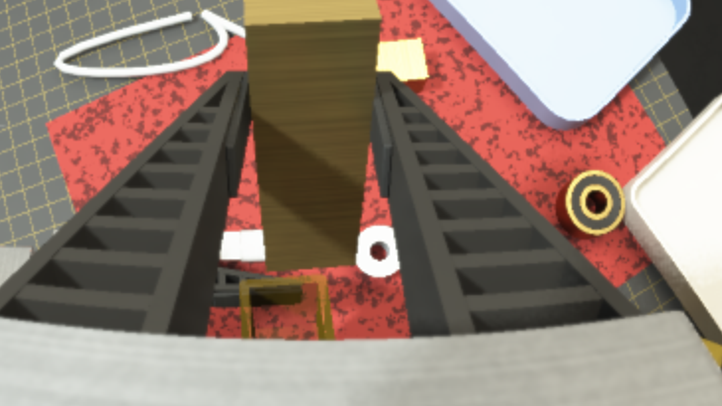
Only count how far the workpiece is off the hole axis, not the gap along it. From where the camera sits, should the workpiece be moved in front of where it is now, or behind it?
behind
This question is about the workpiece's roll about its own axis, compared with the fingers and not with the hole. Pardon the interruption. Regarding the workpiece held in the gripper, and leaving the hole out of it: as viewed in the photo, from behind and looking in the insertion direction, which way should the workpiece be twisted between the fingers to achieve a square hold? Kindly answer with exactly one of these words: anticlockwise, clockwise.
clockwise
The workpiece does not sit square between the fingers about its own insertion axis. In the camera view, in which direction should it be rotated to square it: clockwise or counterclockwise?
Clockwise
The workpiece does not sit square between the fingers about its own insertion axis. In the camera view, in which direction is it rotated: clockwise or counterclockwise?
Counterclockwise
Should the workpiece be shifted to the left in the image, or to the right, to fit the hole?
It should be shifted to the left.
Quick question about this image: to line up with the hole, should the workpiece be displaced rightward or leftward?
It should be displaced leftward.
